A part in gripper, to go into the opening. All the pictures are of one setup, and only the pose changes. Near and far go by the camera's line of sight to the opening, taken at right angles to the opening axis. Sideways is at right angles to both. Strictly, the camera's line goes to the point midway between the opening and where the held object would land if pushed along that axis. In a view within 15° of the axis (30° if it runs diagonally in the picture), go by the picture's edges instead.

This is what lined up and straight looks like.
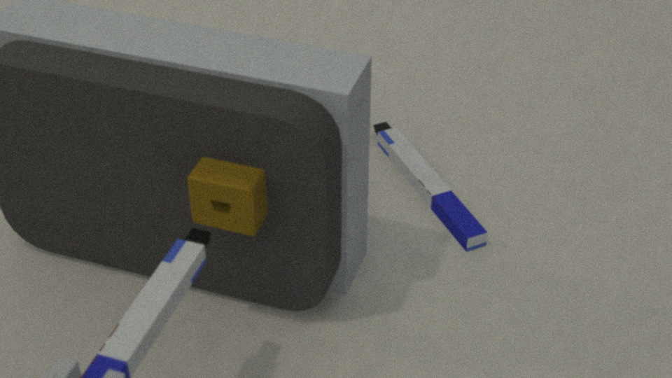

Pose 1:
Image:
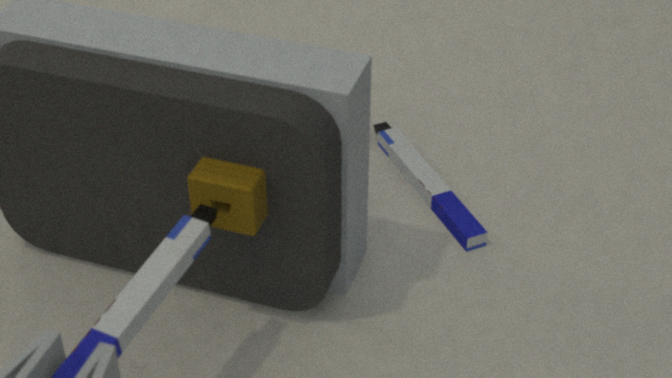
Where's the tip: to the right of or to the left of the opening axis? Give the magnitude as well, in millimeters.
1.4 mm left

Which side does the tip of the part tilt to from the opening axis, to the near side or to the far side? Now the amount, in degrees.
8° to the near side
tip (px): (210, 210)
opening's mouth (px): (220, 207)
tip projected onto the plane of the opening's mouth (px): (214, 204)

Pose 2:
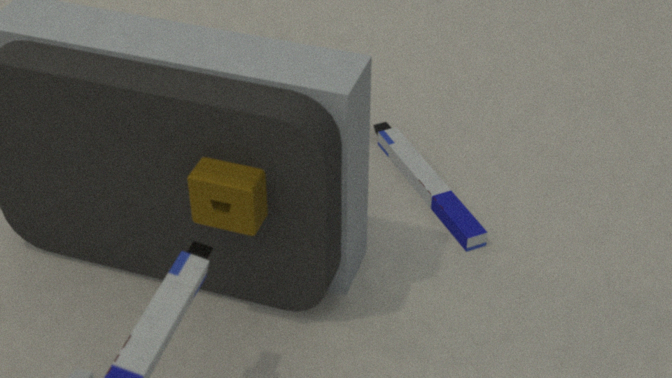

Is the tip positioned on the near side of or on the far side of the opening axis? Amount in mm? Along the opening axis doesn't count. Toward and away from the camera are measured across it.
0.5 mm to the far side

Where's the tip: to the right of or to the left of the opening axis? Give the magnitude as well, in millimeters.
1.6 mm right

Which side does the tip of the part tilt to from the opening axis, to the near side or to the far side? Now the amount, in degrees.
5° to the far side
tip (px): (203, 248)
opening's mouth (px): (220, 207)
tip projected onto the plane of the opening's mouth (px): (226, 213)

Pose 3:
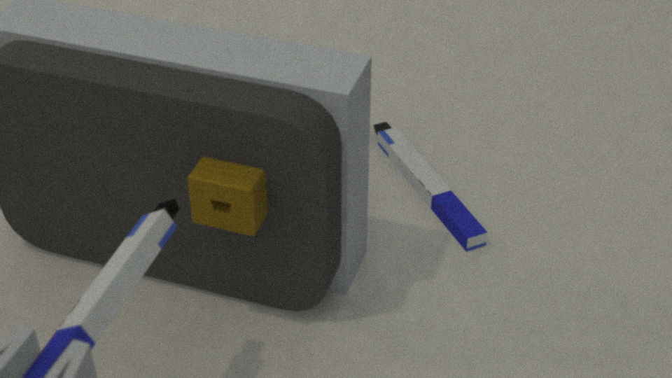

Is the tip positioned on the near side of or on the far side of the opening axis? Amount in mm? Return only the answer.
3.9 mm to the near side

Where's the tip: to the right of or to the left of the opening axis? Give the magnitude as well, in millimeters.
8.3 mm left
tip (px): (171, 205)
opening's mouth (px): (220, 207)
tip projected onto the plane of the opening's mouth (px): (194, 173)

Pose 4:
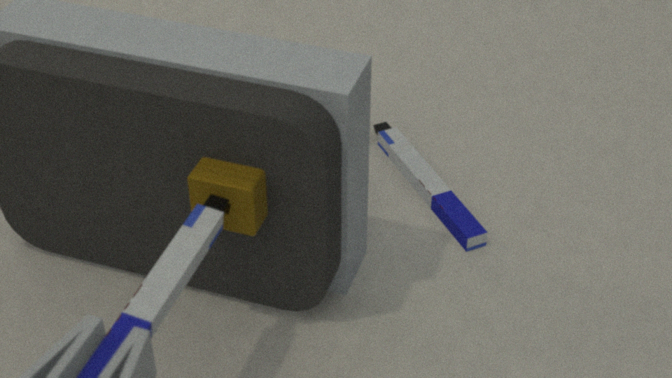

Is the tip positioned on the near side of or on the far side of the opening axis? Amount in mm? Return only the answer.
1.6 mm to the near side

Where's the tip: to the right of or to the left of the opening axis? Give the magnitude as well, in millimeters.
0.8 mm left

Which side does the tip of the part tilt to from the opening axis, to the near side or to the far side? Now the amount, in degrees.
1° to the near side
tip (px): (220, 200)
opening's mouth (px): (220, 207)
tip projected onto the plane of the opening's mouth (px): (220, 200)

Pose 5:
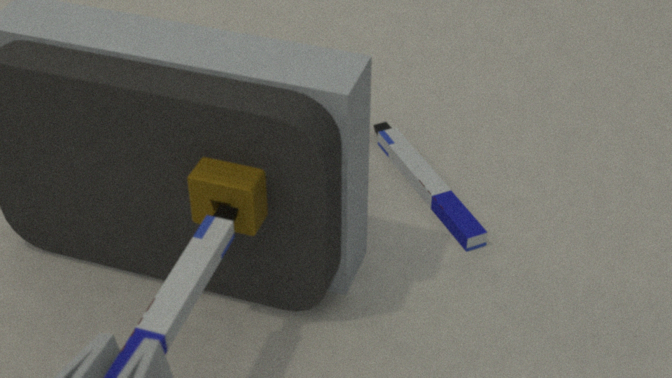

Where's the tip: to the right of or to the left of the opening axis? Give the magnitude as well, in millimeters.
1.9 mm right

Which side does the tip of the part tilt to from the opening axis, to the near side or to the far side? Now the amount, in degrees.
1° to the near side
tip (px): (230, 210)
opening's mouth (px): (220, 207)
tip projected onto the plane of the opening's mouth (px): (230, 209)

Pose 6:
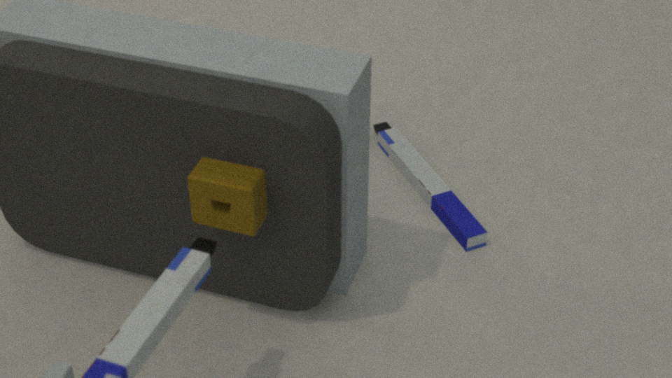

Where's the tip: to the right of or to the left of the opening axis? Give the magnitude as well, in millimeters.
2.0 mm right

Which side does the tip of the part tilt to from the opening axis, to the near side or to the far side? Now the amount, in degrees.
1° to the far side
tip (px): (208, 243)
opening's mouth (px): (220, 207)
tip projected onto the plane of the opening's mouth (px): (229, 212)

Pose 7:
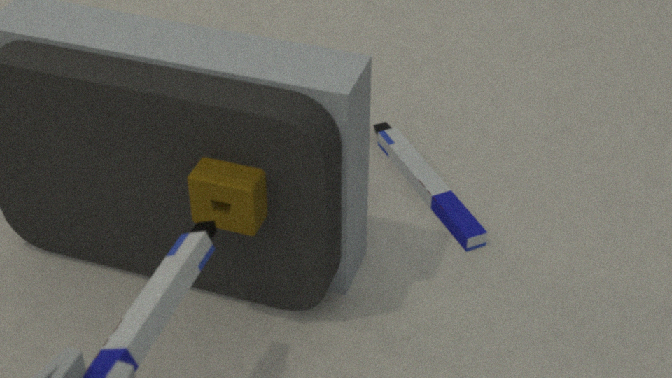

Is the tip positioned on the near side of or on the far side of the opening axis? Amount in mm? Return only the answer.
3.1 mm to the near side

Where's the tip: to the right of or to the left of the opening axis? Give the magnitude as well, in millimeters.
0.1 mm right

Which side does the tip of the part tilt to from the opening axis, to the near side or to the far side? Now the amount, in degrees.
0°
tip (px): (209, 225)
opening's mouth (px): (220, 207)
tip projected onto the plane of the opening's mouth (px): (227, 198)
